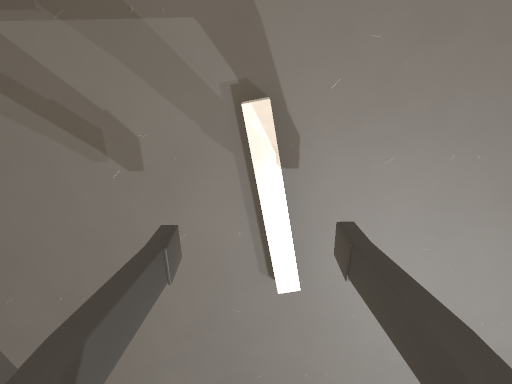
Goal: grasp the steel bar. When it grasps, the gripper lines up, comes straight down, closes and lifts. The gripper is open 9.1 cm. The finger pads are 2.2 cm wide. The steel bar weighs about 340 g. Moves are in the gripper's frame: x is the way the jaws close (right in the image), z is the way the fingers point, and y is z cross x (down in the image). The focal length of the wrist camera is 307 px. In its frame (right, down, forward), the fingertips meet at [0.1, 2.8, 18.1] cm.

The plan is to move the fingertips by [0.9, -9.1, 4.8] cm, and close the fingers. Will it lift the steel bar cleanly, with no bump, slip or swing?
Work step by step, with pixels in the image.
Open fingertips: [195, 75] and [340, 72]
Their height above the table: 1.1 cm
Way in: clear.
Between the pads: nothing. They close 0.3 cm to the side of it.
Answer: No.

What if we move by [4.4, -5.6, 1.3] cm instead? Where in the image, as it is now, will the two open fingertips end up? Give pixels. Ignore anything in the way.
[253, 140] and [415, 136]

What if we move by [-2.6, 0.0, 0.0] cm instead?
[136, 242] and [291, 239]

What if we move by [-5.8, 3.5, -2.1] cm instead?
[76, 315] and [237, 312]

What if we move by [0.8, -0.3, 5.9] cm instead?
[208, 198] and [327, 196]

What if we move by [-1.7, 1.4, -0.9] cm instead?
[149, 270] and [307, 267]

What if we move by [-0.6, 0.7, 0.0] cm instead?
[171, 252] and [323, 249]

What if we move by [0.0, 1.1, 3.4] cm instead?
[192, 230] and [322, 228]

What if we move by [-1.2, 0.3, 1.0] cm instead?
[165, 237] and [312, 234]
